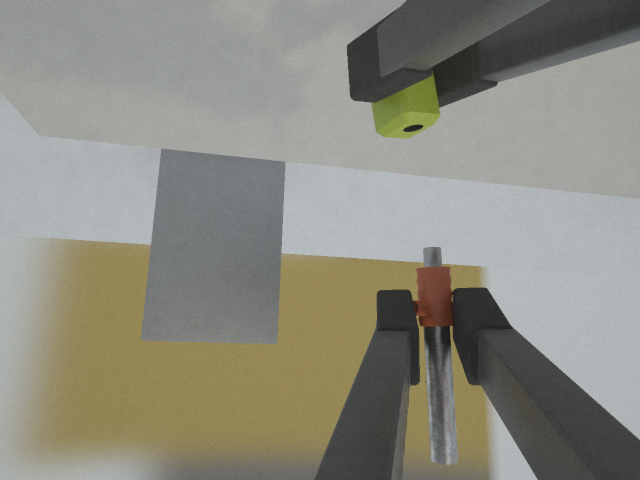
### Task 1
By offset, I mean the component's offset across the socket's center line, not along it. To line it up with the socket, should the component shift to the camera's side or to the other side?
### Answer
the camera's side
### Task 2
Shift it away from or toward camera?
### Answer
Toward
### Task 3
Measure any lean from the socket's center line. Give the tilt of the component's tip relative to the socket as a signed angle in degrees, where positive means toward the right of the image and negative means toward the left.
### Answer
+6°
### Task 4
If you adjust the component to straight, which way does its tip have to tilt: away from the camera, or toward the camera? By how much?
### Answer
Toward the camera, 4 degrees
